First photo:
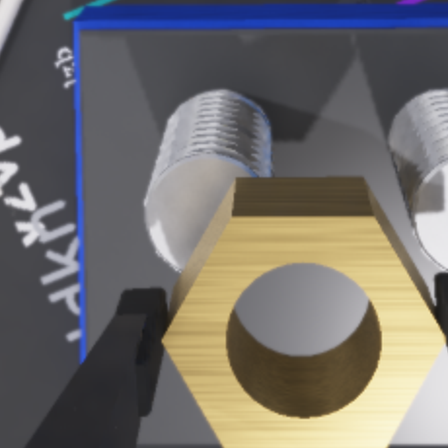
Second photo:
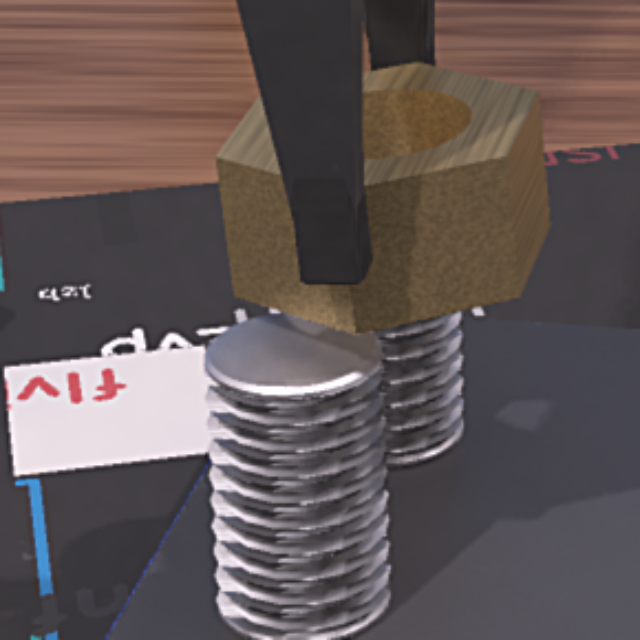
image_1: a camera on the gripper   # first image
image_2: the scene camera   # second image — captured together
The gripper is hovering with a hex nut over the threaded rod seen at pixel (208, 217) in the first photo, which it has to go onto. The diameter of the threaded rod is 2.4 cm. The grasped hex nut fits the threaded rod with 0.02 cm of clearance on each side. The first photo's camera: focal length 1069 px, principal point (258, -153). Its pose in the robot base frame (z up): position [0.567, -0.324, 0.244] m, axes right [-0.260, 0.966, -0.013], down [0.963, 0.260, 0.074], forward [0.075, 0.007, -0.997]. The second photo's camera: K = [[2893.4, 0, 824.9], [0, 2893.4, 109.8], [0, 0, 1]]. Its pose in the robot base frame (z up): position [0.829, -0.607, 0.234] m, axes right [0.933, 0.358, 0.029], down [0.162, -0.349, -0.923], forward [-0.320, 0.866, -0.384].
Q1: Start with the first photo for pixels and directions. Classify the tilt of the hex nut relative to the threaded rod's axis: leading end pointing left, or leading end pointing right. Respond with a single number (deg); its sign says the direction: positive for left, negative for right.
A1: -0.2
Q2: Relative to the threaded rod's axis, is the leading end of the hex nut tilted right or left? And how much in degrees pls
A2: 0.2 deg right
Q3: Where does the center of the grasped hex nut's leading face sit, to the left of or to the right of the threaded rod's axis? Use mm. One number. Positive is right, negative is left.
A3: 17
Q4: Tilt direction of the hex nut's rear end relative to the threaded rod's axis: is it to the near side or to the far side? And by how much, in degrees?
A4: 4.1 deg to the near side
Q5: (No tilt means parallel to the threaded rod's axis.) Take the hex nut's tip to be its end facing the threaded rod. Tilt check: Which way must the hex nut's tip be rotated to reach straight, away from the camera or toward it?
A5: The tip must be rotated 4.1° toward the camera.
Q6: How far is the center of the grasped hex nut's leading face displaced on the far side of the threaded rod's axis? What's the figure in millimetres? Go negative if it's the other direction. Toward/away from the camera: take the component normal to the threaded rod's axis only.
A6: 9
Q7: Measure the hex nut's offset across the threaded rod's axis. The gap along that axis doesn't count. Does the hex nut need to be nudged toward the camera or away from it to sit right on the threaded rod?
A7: Toward it
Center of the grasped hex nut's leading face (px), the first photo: (300, 286)
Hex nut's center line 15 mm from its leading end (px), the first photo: (302, 324)
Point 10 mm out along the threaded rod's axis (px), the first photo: (205, 242)
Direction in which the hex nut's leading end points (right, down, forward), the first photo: [0.01, 0.00, 1.00]
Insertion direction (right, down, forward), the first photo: [0.01, -0.07, 1.00]
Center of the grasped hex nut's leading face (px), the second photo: (395, 262)
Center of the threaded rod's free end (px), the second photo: (293, 348)
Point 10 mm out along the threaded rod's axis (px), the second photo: (289, 279)
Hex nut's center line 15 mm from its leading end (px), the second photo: (384, 160)
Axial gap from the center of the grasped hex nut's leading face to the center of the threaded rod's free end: 6 mm
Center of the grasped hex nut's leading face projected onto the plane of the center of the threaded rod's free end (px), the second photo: (396, 299)
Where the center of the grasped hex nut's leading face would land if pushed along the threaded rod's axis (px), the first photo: (299, 271)
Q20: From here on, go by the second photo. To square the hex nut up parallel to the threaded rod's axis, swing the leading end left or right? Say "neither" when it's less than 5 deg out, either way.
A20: neither
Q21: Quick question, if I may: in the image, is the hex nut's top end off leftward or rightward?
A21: It is off 4.0° leftward.
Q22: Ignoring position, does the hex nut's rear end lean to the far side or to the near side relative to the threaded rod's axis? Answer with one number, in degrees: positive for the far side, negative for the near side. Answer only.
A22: 1.1
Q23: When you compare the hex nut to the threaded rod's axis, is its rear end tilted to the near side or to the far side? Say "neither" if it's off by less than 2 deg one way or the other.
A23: neither
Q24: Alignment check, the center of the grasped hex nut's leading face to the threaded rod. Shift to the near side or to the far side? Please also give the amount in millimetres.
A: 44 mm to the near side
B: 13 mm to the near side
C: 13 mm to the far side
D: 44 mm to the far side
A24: B
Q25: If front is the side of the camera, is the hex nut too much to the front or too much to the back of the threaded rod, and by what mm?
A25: Too much to the back, 13 mm.
